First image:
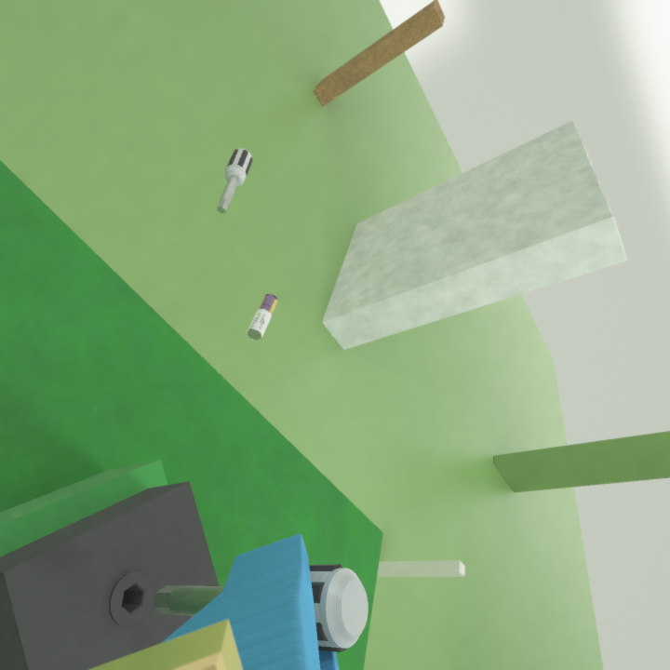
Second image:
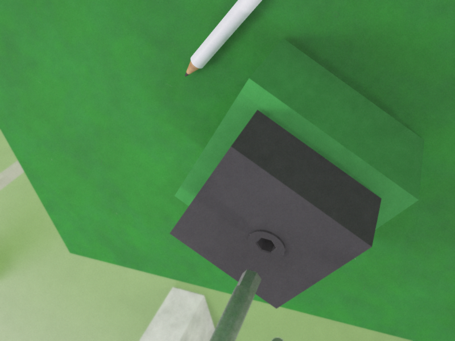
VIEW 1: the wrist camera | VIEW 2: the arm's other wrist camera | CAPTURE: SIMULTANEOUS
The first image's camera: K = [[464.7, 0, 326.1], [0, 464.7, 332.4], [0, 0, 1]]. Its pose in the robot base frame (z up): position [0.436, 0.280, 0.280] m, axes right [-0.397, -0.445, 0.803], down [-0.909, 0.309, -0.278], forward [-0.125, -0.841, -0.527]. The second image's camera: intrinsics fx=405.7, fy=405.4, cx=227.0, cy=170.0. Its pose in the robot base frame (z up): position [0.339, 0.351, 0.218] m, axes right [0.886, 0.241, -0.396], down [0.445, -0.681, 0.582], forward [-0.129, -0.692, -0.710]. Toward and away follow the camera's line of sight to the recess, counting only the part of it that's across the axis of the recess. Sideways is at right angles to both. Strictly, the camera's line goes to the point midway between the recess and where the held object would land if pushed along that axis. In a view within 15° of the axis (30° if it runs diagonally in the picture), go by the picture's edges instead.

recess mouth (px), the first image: [133, 598]
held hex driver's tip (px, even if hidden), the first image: [162, 599]
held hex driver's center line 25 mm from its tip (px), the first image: [206, 601]
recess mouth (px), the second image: [266, 245]
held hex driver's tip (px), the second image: [252, 275]
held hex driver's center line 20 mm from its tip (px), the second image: [236, 310]
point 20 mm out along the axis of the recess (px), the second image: [251, 276]
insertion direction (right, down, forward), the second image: [0.40, -0.58, 0.71]
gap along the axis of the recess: 19.3 mm
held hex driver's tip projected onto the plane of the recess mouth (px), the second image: [266, 245]
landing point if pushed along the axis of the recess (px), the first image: [133, 598]
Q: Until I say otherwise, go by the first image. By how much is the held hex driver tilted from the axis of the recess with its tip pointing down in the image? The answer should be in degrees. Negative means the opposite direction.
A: 0.0
